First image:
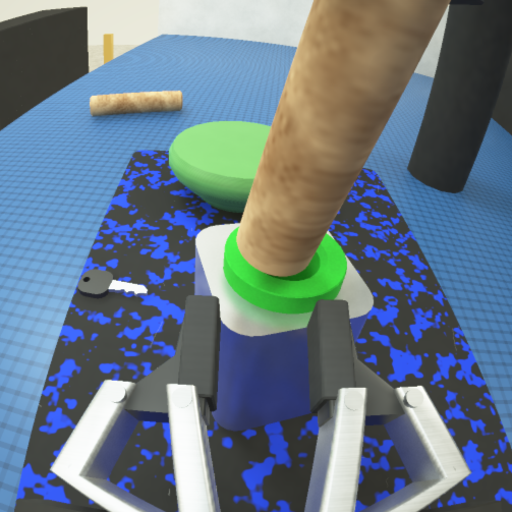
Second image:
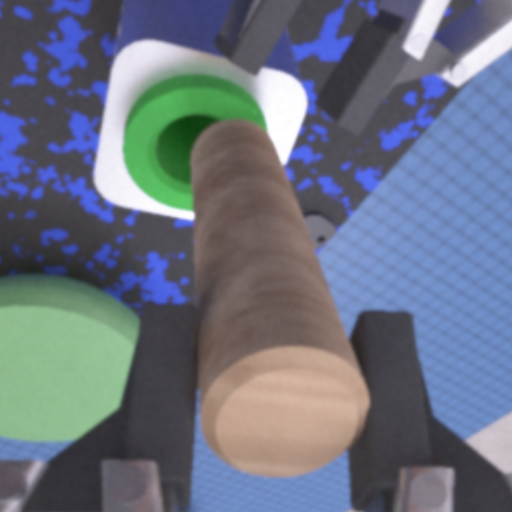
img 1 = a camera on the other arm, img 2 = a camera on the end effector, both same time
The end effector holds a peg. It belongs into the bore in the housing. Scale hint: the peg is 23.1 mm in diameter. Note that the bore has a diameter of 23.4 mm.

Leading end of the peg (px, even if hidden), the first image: (273, 248)
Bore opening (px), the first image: (287, 252)
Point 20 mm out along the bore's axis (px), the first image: (298, 200)
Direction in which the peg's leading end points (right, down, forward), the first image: [-0.24, 0.57, 0.79]
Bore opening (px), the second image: (197, 155)
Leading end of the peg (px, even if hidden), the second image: (234, 159)
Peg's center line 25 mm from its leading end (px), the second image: (242, 196)
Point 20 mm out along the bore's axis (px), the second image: (199, 199)
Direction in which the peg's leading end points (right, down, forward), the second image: [-0.11, -0.49, 0.87]
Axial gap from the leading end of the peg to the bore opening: 7.8 mm
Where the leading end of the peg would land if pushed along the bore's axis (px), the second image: (233, 142)
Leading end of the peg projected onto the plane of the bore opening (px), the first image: (269, 267)
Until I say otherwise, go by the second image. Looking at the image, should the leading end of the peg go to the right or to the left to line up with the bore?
Left
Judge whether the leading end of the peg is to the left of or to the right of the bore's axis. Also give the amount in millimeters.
9.8 mm right
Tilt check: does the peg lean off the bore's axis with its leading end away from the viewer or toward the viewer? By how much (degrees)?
14° away
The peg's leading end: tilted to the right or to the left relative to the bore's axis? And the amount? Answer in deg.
1° left
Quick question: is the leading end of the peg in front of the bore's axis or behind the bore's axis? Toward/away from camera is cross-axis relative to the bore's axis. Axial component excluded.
In front
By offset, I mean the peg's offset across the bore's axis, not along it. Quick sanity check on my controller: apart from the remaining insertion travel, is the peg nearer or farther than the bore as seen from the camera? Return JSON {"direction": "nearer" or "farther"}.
{"direction": "nearer"}
